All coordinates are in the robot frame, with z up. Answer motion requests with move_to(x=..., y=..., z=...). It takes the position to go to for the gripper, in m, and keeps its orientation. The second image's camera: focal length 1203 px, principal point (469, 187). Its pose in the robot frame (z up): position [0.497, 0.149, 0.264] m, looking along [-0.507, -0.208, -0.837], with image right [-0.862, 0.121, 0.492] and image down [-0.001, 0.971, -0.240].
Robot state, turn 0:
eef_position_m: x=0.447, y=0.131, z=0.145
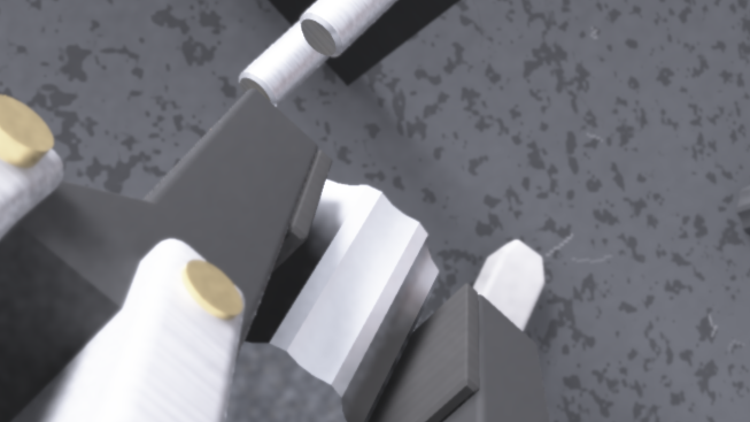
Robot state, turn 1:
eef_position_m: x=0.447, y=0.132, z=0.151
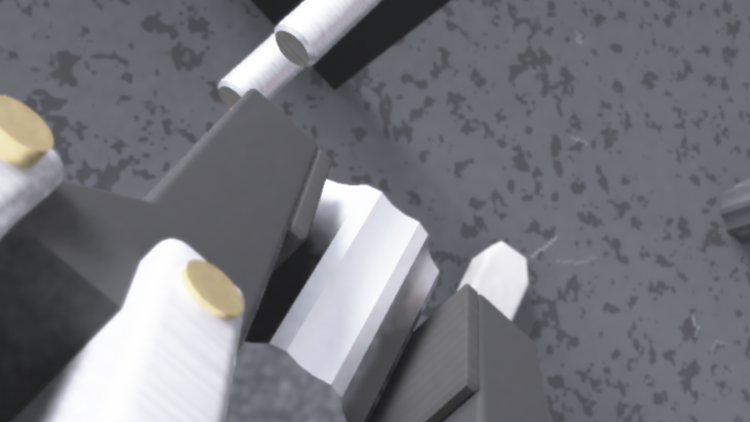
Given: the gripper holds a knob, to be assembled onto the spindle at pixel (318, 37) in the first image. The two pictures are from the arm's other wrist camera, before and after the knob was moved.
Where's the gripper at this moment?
x=0.447, y=0.132, z=0.151
